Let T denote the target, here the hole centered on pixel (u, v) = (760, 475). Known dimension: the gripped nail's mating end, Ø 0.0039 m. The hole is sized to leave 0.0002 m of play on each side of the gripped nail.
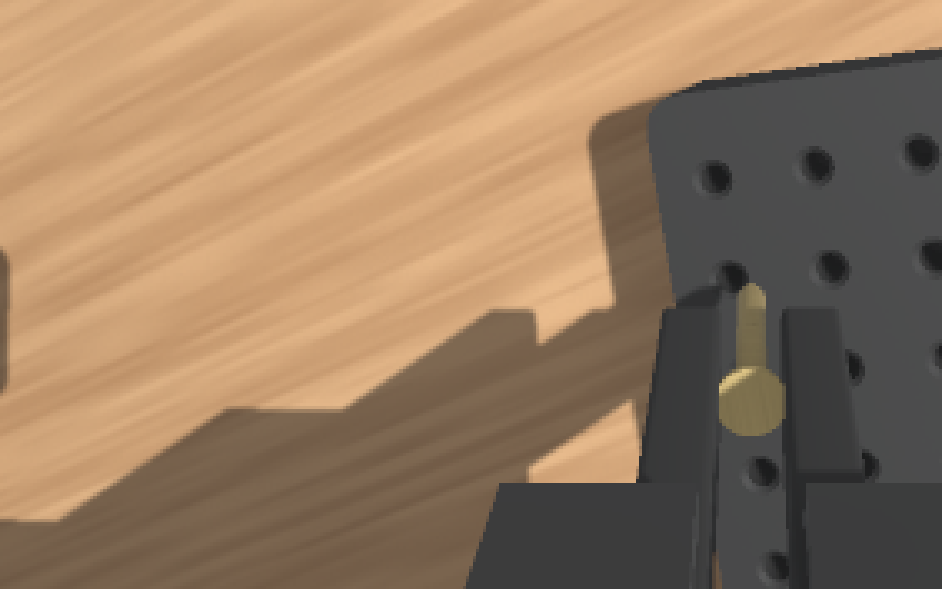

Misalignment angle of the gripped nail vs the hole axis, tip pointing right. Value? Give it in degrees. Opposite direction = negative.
-12
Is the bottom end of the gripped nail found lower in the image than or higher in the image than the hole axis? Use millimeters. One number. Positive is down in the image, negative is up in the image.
-30.9
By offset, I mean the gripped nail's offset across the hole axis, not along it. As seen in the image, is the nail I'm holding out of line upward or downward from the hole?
upward
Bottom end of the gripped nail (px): (751, 284)
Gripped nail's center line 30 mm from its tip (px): (751, 369)
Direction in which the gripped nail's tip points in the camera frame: [0.00, -0.26, 0.97]
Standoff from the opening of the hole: 6.2 mm
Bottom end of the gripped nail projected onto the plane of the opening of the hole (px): (760, 273)
